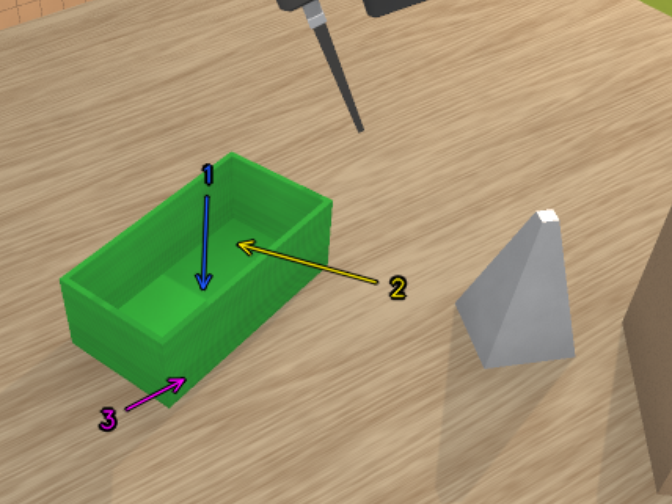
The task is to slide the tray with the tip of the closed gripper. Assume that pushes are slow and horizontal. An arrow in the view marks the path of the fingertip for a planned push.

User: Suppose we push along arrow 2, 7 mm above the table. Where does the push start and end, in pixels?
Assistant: From [376, 282] to [239, 244]

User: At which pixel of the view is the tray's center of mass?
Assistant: [202, 279]

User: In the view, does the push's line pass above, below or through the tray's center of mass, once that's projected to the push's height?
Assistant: Above it

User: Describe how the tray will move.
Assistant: It slides, and turns counterclockwise by about 40° (seen from above).
